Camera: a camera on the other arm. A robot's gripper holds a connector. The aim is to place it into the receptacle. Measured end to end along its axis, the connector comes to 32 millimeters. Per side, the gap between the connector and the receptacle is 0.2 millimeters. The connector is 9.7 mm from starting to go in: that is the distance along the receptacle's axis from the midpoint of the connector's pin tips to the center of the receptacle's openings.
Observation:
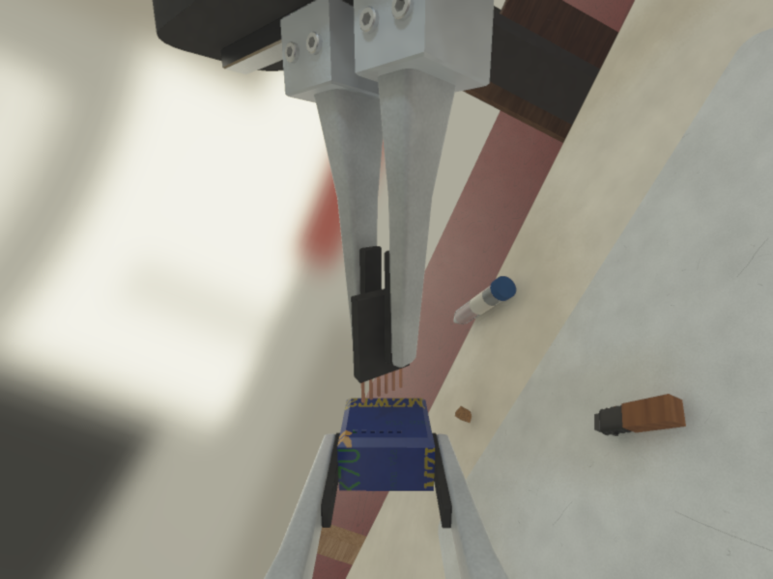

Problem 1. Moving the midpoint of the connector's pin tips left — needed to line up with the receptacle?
yes

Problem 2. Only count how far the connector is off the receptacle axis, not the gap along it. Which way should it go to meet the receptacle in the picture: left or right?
Left

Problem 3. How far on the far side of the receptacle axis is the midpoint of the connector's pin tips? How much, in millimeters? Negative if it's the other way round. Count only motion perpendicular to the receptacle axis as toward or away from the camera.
3.8

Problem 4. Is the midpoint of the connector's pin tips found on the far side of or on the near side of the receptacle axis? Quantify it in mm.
3.8 mm to the far side

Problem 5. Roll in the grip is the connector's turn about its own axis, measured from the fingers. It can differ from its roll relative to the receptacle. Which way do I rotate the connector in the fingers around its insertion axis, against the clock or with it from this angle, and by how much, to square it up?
Against the clock, 17°

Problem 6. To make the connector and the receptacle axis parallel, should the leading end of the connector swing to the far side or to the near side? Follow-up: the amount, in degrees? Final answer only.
7° to the near side

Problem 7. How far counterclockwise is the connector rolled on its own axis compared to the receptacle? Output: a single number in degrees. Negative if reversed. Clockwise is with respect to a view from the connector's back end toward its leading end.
32

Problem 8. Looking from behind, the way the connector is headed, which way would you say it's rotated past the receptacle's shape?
Counterclockwise.

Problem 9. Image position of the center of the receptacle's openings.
(377, 431)

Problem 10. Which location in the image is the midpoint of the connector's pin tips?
(382, 394)

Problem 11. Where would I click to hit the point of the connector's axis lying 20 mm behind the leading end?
(382, 332)

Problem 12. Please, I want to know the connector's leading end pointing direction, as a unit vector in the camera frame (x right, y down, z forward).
[0.01, 0.93, 0.36]

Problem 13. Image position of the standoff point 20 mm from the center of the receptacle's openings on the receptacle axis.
(376, 367)

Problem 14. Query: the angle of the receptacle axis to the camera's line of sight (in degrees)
56

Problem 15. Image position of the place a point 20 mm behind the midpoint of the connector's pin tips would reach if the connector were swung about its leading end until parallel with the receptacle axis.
(382, 329)

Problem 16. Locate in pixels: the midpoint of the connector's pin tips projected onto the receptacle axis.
(376, 401)

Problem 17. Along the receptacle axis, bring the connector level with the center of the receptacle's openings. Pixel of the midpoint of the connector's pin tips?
(382, 423)

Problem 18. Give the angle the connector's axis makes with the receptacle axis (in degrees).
7
